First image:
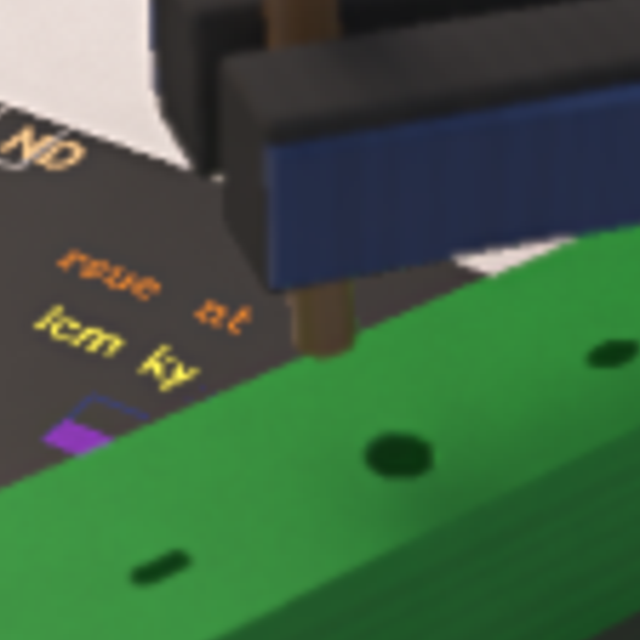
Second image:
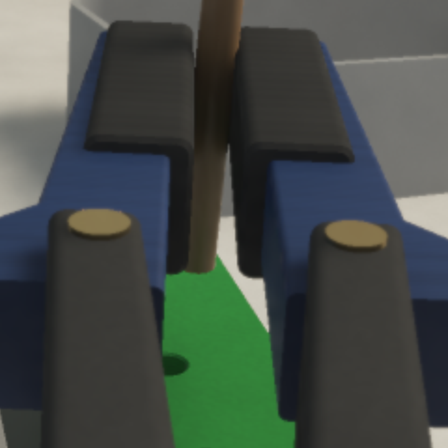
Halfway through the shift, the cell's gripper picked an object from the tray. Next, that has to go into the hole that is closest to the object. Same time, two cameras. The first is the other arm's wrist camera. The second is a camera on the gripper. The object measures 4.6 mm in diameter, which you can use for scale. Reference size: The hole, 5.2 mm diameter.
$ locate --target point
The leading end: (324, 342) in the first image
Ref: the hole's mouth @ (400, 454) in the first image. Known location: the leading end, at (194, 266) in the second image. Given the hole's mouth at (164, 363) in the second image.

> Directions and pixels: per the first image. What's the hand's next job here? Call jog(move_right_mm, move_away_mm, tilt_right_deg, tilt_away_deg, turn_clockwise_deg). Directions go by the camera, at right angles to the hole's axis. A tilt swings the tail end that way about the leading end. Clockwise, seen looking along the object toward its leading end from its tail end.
jog(5.3, -1.3, 1, -2, 0)
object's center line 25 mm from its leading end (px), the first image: (304, 38)
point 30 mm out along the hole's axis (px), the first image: (393, 119)
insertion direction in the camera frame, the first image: [-0.04, 0.76, 0.65]
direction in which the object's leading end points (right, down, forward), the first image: [-0.02, 0.78, 0.62]
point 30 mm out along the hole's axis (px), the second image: (176, 110)
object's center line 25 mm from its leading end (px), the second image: (216, 56)
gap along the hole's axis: 10.0 mm
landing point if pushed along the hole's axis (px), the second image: (190, 346)
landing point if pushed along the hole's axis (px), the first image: (329, 445)
